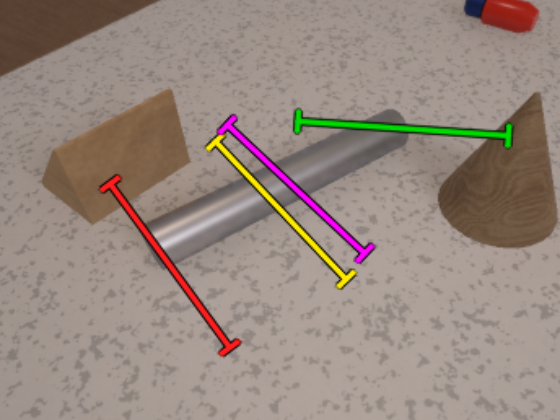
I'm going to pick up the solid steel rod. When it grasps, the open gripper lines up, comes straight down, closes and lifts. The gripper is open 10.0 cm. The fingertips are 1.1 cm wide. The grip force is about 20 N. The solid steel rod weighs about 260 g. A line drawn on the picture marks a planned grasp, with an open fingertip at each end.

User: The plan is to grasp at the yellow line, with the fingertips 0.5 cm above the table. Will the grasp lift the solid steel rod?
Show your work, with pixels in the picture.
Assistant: Open fingertips: (215, 141) and (346, 279)
Way in: clear.
The fingers overlap it by 1.3 cm from their tips.
Width at the pads: 1.8 cm
Once gripped, the pads press on it head-on.
Weight: about 260 g
Center of mass: (287, 180), 1.0 cm horizontally from the middle of where it's gripped
The pads can hold that.
Answer: Yes
